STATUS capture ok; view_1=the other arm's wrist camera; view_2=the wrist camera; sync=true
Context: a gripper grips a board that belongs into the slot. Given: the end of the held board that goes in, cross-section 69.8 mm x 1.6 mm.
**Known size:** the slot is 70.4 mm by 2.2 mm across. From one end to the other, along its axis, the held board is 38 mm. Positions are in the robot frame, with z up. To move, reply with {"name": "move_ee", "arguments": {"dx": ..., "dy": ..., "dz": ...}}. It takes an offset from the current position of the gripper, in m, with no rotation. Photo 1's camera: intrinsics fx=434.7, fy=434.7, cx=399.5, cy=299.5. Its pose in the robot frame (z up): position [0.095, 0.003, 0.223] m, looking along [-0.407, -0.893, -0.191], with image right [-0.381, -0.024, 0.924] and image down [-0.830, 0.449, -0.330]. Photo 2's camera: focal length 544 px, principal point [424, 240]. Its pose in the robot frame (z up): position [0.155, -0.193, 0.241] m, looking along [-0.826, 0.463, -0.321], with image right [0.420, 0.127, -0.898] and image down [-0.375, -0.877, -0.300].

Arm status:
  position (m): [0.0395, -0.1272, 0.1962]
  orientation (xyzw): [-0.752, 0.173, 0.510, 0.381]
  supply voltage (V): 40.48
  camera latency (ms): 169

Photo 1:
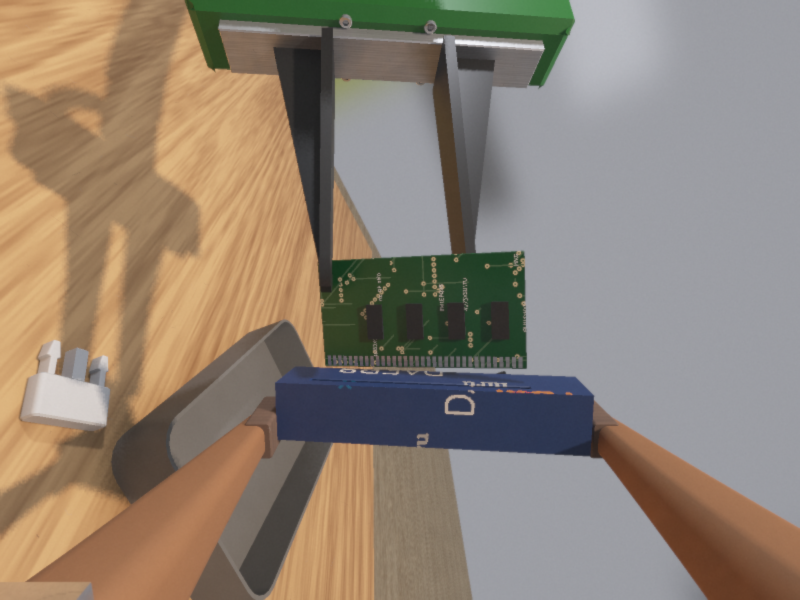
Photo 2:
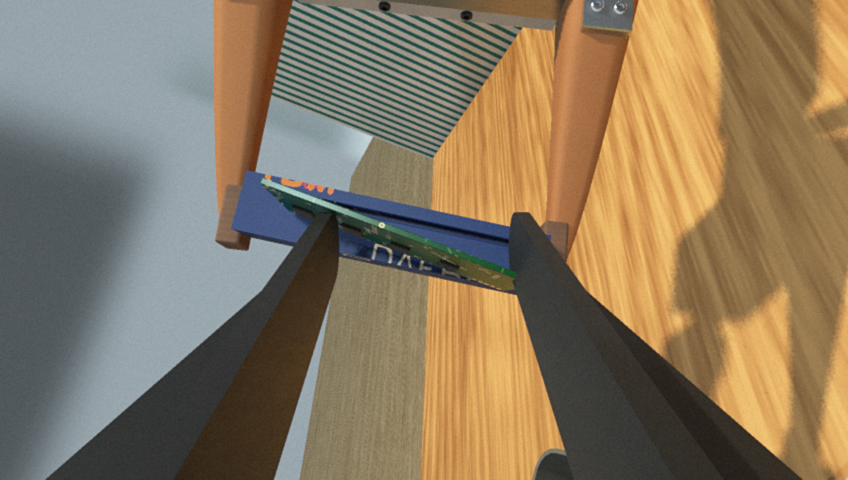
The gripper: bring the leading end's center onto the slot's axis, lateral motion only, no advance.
{"name": "move_ee", "arguments": {"dx": 0.0034, "dy": 0.0089, "dz": 0.0001}}
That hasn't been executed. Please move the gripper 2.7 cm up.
{"name": "move_ee", "arguments": {"dx": 0.0000, "dy": 0.0000, "dz": 0.0270}}
